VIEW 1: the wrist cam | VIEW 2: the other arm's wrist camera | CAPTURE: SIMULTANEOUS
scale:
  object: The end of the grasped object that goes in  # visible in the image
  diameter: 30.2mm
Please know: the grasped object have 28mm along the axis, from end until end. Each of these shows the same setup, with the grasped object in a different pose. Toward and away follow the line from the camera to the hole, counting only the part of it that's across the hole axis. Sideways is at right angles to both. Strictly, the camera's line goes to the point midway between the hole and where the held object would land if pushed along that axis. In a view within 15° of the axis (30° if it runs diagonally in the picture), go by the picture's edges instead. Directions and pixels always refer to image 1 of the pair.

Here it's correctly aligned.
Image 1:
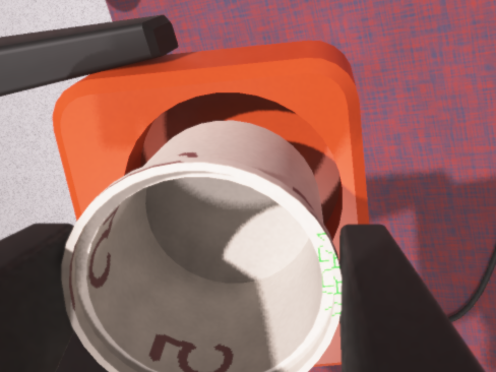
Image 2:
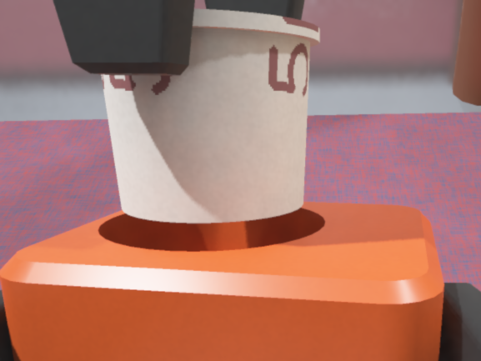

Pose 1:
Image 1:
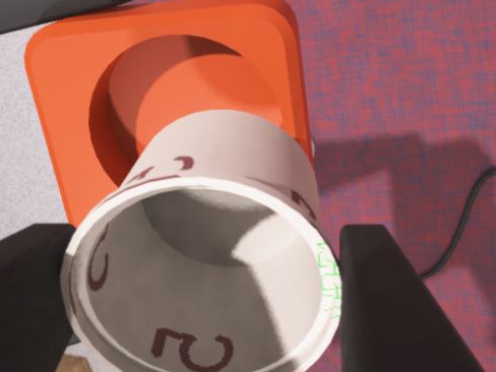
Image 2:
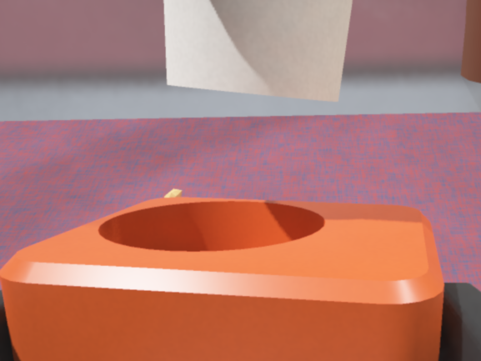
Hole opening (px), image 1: [186, 131]
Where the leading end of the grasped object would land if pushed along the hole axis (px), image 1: [240, 149]

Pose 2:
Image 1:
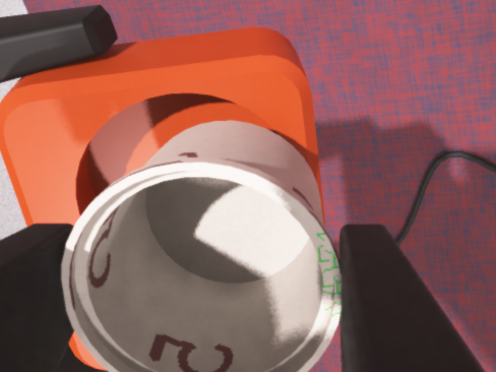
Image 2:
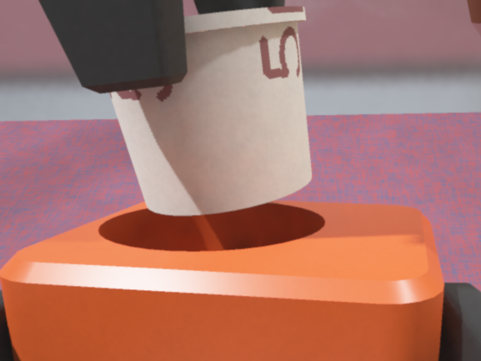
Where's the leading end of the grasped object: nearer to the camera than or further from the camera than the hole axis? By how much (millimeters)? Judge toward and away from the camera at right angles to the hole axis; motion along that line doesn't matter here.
Nearer, 1 mm
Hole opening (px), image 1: [190, 196]
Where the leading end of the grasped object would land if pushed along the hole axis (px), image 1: [230, 193]

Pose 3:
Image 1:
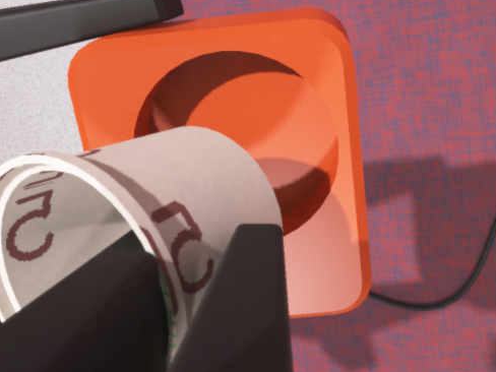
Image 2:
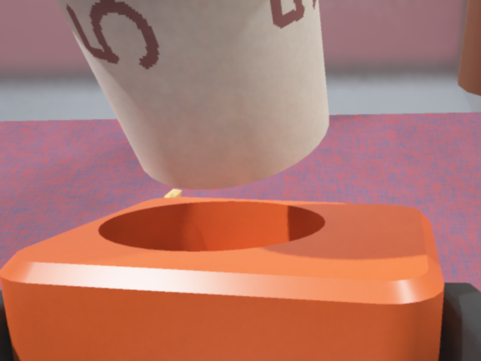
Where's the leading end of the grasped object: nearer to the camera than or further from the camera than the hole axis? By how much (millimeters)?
Further, 6 mm
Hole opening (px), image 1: [236, 153]
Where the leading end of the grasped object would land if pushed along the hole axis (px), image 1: [219, 181]

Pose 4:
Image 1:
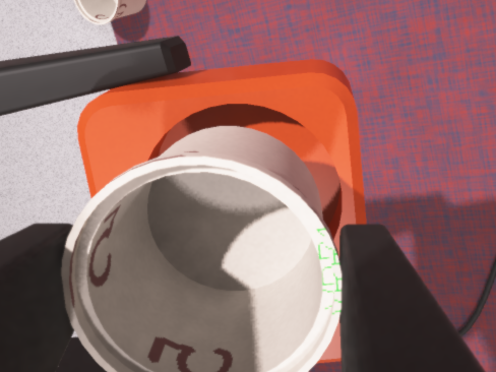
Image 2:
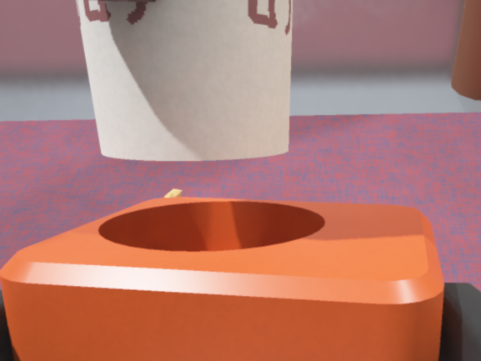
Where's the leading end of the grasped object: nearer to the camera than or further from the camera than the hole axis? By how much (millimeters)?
Nearer, 2 mm
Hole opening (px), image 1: [241, 202]
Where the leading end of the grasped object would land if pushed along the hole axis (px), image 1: [240, 190]

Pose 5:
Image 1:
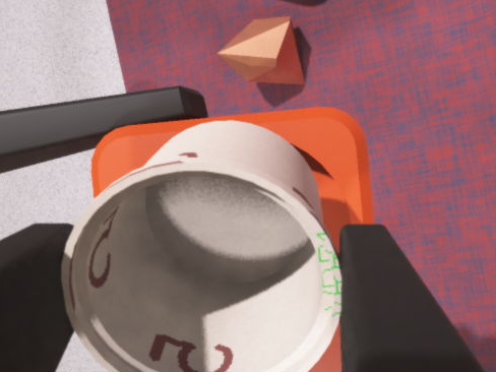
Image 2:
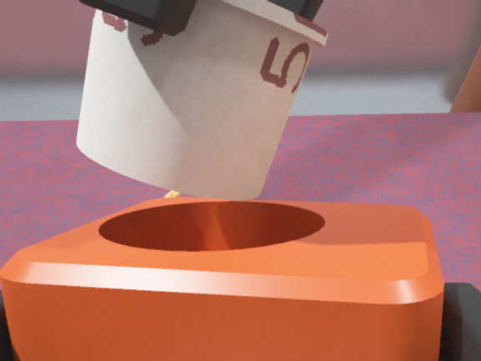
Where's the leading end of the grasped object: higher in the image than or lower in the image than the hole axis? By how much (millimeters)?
Higher, 6 mm
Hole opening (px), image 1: [249, 237]
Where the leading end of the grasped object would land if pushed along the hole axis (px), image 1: [240, 202]
